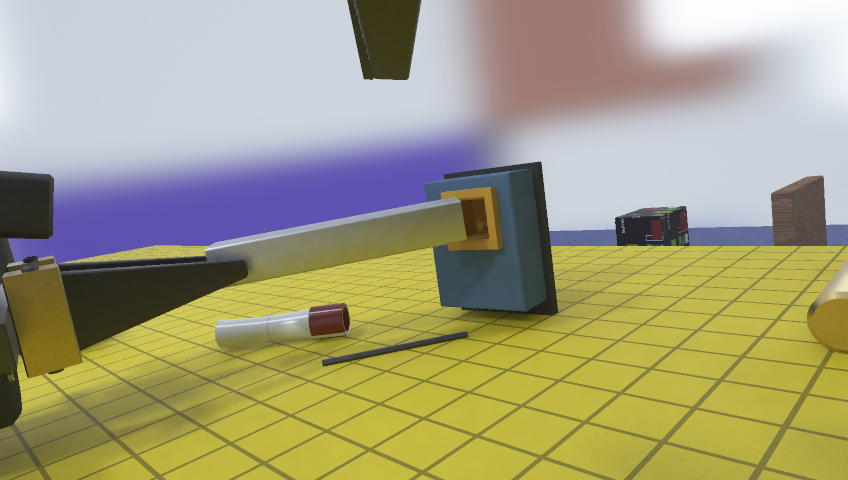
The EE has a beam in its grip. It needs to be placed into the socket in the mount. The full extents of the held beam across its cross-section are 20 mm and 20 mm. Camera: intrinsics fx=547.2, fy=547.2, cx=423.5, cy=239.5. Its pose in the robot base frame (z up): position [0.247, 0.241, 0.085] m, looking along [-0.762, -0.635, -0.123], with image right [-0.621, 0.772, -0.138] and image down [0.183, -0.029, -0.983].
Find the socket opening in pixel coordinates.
(468, 220)
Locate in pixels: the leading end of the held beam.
(460, 218)
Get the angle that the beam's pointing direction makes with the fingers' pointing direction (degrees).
30.1 degrees
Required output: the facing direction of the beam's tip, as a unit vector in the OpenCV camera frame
[0.98, -0.19, 0.07]
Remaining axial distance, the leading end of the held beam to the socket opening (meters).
0.0079 m
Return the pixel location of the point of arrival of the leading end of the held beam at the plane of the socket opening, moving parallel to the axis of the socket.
(469, 215)
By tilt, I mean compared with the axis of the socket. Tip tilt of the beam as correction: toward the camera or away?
As correction, the tip should be tilted 45.5° away from the camera.
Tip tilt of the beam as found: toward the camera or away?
As found, the tip is tilted 45.5° toward the camera.
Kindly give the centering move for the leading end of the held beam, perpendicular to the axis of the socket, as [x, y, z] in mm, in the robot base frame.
[0.0, -0.8, -2.3]
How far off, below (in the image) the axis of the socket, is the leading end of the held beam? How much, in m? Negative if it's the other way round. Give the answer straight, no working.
-0.0021
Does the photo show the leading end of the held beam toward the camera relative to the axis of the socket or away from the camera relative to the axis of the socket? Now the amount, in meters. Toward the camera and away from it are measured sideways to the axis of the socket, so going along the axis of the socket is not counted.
Toward, 0.0011 m
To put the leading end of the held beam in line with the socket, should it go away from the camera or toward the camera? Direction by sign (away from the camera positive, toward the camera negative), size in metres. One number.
0.0011
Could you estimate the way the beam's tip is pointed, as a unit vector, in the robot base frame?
[-0.70, 0.71, 0.04]
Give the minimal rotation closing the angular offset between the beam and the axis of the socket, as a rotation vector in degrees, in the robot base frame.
[0, -3, 46]
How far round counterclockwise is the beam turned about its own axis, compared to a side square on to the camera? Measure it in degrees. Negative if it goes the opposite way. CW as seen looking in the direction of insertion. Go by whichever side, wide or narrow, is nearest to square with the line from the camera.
-8.6
